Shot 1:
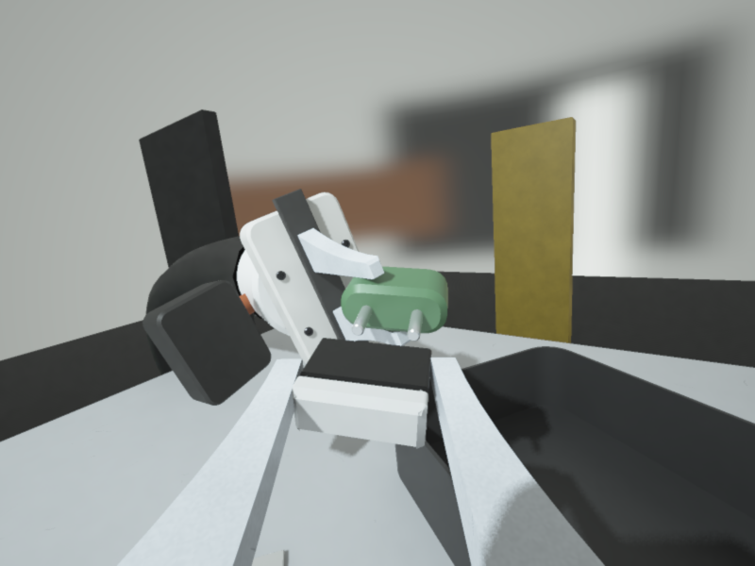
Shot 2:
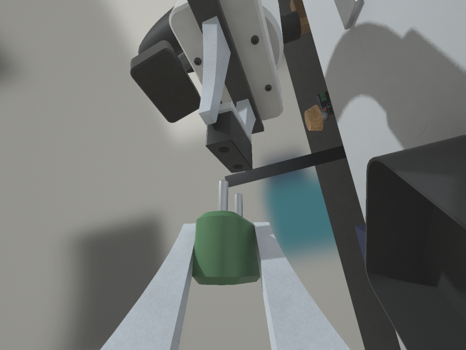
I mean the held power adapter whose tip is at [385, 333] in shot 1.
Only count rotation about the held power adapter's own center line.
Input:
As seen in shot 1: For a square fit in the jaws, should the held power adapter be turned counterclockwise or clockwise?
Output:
counterclockwise
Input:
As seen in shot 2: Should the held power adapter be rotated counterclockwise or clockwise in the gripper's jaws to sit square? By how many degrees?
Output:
clockwise, 22°
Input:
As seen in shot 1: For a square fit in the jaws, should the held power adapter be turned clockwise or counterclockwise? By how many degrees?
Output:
counterclockwise, 22°
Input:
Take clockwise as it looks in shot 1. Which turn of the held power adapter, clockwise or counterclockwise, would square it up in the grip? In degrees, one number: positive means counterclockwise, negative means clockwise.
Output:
22
